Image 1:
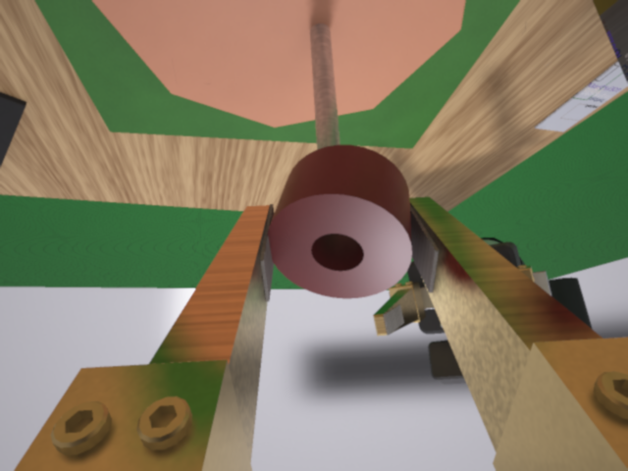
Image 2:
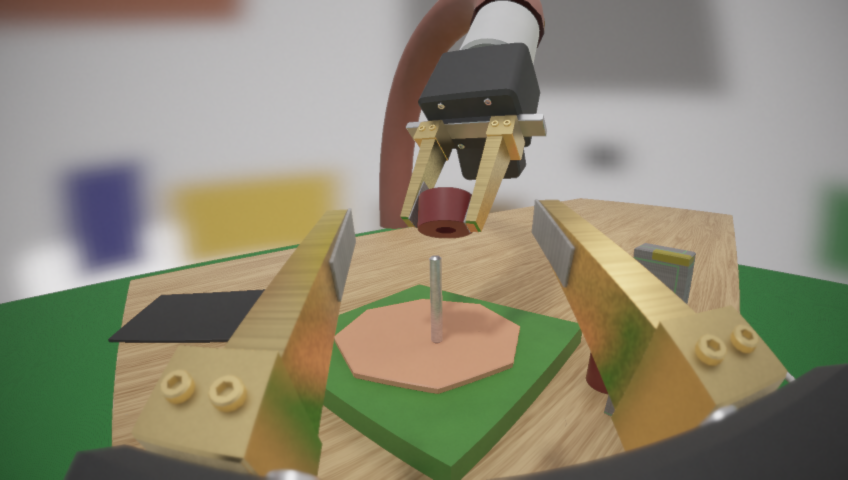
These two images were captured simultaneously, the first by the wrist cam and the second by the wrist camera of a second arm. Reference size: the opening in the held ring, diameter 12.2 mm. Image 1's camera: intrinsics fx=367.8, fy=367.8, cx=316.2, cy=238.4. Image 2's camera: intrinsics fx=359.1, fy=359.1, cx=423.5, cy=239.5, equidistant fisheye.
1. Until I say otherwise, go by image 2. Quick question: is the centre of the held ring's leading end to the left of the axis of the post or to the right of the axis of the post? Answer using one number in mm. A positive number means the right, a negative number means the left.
6
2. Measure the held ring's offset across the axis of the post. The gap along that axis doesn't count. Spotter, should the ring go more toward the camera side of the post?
Yes
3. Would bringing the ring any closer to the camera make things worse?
No
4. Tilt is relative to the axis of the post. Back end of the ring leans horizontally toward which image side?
Right
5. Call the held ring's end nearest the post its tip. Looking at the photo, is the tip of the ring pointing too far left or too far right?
It's pointing too far left.
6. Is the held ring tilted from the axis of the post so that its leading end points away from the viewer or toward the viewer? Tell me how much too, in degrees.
Toward, 29.4 degrees
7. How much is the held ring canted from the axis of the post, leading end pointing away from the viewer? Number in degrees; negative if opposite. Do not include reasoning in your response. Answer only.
-29.4
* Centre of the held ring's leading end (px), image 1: (346, 200)
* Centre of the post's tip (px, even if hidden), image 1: (330, 168)
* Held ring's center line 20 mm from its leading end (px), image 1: (337, 252)
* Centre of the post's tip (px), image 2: (435, 256)
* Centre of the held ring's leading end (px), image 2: (445, 230)
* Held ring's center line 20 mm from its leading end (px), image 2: (446, 199)
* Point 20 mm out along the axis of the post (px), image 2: (434, 222)
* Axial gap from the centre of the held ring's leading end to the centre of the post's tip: 14 mm
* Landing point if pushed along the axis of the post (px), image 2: (446, 254)
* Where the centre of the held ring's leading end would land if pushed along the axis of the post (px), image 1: (341, 154)
